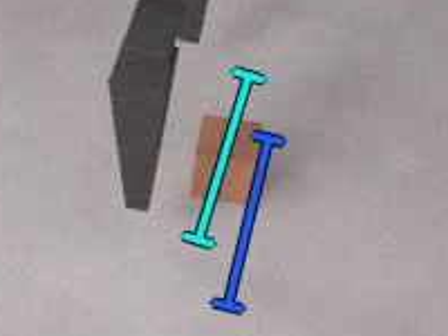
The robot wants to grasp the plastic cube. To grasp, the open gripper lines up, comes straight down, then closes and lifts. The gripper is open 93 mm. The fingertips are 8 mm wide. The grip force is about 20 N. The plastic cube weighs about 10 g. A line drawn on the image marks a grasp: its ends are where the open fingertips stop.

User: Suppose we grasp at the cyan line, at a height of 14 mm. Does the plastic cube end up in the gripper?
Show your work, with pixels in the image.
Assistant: Open fingertips: [198, 240] and [248, 75]
Way in: clear.
The fingers overlap it by 8 mm from their tips.
Width at the pads: 22 mm
Once gripped, the pads press on it head-on.
Weight: about 10 g
Center of mass: [226, 159], 1 mm horizontally from the middle of where it's gripped
The pads can hold that.
Answer: Yes.
